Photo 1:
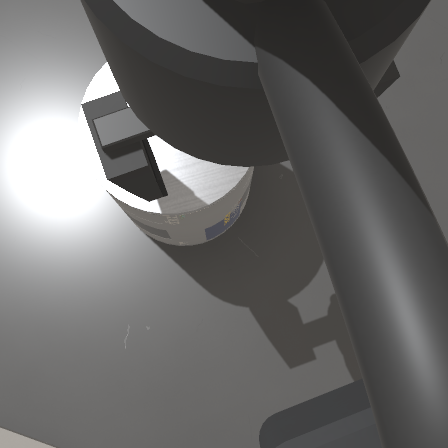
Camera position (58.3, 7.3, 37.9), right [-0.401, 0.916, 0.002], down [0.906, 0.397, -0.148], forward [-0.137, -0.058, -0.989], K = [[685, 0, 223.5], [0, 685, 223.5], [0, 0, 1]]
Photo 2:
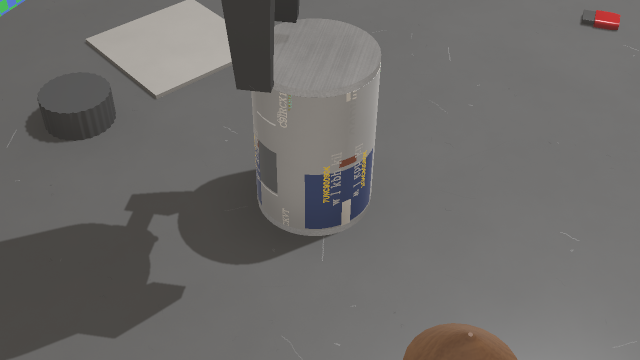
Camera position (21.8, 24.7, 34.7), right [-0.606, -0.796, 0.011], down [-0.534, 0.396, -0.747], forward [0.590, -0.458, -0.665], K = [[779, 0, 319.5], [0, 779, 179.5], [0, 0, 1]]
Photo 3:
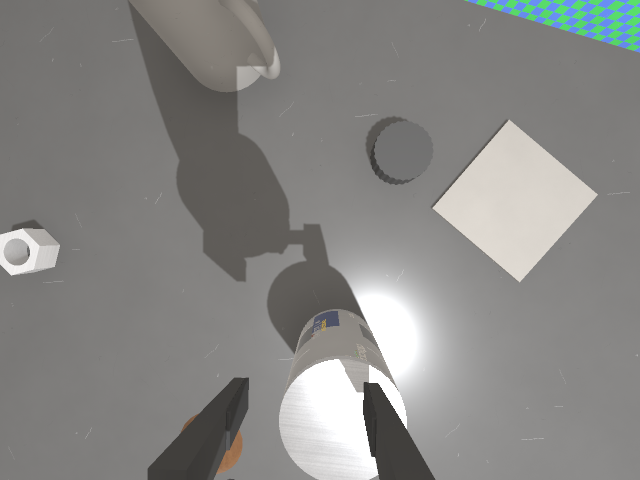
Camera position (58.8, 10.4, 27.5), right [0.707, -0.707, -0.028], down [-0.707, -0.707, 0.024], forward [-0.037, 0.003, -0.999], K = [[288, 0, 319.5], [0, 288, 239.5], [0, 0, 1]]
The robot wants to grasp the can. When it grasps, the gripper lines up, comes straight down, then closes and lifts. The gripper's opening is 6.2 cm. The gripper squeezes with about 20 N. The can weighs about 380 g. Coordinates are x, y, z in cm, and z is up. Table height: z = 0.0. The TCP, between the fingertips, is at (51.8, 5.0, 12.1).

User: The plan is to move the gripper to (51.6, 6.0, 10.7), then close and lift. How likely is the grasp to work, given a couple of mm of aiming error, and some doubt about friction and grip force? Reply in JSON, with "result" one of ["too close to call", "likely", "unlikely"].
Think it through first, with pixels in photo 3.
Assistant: Open fingertips: (242, 370) and (347, 374)
Their height above the table: 10.7 cm
Way in: a finger hits the can at (349, 390).
Answer: {"result": "unlikely"}
